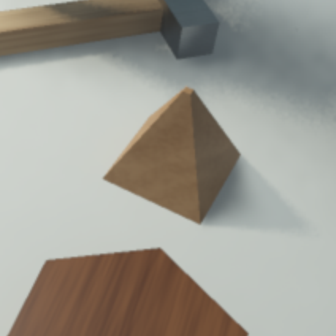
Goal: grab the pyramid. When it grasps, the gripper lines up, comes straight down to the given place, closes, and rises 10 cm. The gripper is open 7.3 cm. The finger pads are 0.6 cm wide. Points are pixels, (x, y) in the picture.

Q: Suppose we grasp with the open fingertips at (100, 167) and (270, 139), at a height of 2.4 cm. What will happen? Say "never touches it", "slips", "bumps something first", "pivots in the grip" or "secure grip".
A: slips
